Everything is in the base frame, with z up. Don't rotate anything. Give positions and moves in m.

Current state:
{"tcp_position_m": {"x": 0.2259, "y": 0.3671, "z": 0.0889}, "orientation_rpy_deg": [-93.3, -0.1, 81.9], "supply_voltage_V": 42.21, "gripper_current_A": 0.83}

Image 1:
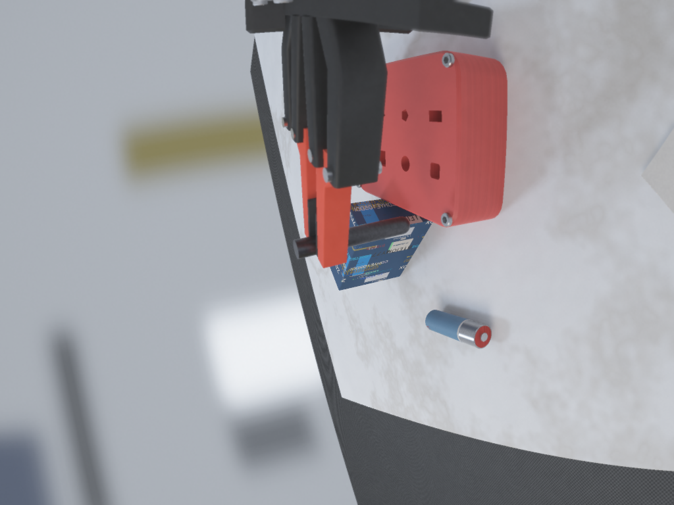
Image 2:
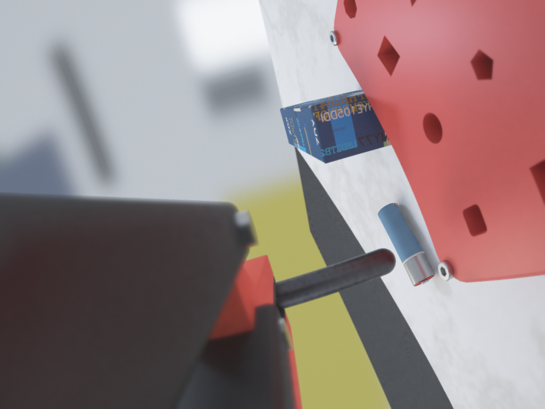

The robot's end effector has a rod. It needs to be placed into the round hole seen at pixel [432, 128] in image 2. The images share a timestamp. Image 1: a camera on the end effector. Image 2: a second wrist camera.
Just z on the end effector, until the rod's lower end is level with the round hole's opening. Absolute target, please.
{"x": 0.2259, "y": 0.3671, "z": 0.0735}
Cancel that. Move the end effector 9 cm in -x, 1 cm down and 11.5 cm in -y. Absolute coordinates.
{"x": 0.1359, "y": 0.2521, "z": 0.0789}
